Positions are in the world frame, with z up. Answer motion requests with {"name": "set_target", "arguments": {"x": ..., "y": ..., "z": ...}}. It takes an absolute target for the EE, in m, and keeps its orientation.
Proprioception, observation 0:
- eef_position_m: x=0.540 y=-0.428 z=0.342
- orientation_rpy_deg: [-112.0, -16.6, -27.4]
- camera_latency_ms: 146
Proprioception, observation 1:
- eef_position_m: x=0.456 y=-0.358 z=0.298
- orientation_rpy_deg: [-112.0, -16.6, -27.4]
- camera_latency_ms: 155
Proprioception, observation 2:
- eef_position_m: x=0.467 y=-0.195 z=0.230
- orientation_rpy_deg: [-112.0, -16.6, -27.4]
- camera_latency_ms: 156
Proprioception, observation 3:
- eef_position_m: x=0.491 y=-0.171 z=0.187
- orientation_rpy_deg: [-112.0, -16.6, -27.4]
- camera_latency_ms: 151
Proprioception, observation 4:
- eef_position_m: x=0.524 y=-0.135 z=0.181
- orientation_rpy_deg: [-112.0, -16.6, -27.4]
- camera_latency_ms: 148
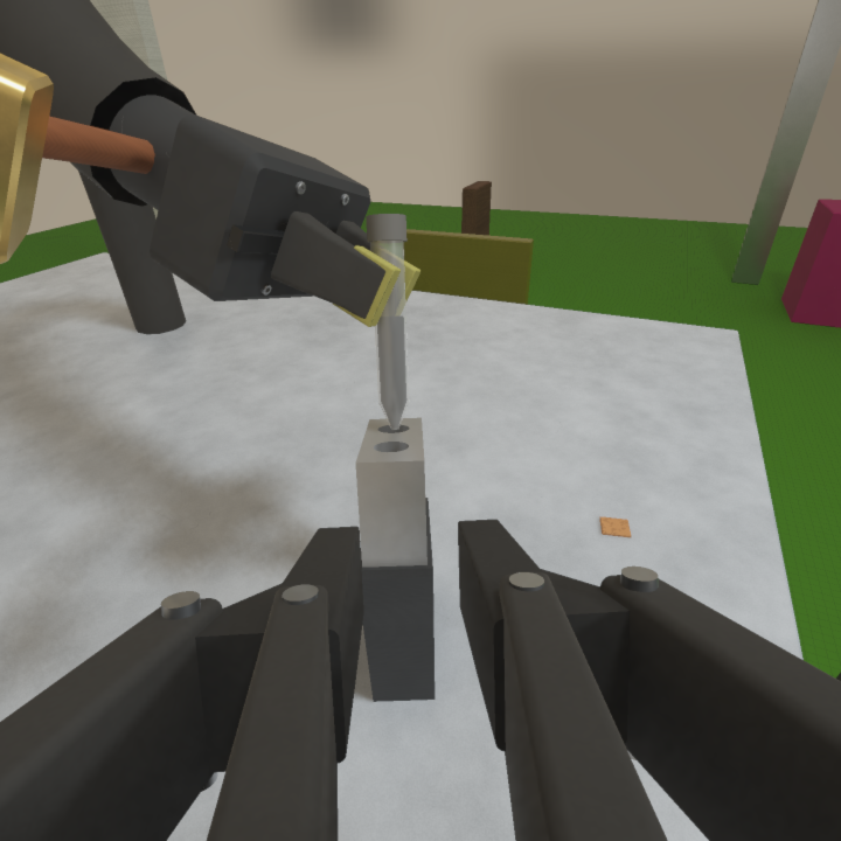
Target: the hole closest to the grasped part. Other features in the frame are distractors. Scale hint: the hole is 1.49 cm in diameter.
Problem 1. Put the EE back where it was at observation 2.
{"name": "set_target", "arguments": {"x": 0.467, "y": -0.195, "z": 0.230}}
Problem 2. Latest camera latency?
148 ms
